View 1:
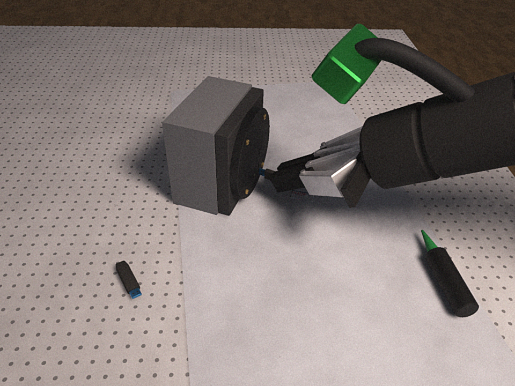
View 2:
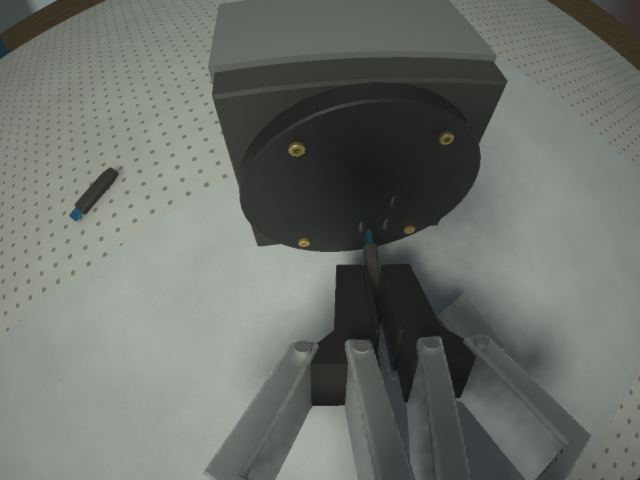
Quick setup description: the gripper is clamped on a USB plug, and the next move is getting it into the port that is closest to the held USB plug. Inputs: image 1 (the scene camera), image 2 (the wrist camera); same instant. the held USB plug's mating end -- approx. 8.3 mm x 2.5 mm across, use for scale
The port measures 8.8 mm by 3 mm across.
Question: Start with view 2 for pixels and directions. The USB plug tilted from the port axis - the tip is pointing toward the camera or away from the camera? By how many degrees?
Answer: Away, 2°
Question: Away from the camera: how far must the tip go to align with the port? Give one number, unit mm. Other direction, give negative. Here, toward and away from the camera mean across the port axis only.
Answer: +0.4
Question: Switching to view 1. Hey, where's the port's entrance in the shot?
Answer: x=254, y=172
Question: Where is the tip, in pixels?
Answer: x=259, y=171
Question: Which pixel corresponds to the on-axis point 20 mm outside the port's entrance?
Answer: x=273, y=176
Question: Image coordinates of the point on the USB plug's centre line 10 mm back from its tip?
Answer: x=268, y=174
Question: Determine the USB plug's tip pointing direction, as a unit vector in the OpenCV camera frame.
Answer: [-0.89, -0.32, 0.34]
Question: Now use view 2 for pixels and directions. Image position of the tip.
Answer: x=368, y=234
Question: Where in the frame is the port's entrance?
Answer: x=361, y=227
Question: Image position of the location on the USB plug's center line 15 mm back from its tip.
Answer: x=370, y=267
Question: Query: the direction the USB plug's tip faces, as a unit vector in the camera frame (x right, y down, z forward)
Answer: [0.00, -0.88, 0.48]
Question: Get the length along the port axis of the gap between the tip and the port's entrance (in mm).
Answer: 4.0 mm
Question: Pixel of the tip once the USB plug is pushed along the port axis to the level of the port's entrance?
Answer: x=366, y=225
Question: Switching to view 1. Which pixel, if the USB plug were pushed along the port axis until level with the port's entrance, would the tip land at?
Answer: x=255, y=170
